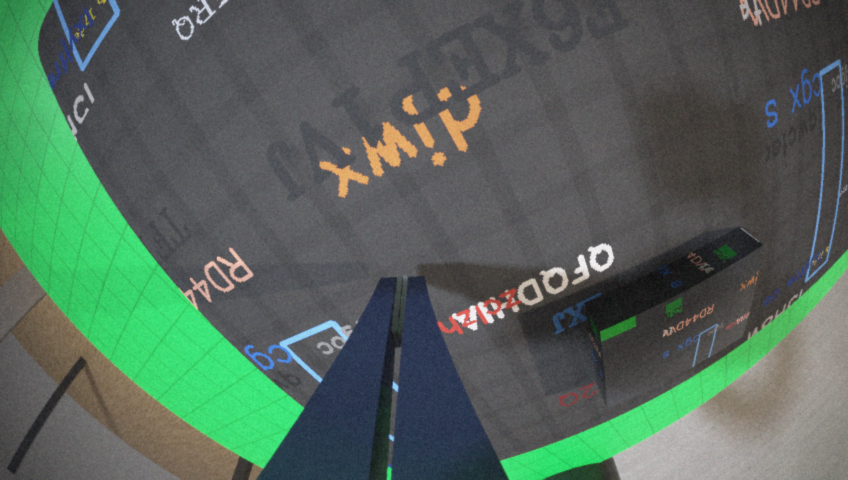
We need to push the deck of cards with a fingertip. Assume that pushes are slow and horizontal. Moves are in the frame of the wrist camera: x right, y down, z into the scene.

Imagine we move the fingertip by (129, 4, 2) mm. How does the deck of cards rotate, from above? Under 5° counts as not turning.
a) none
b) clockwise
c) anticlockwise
b

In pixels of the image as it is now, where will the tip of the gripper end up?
(704, 282)
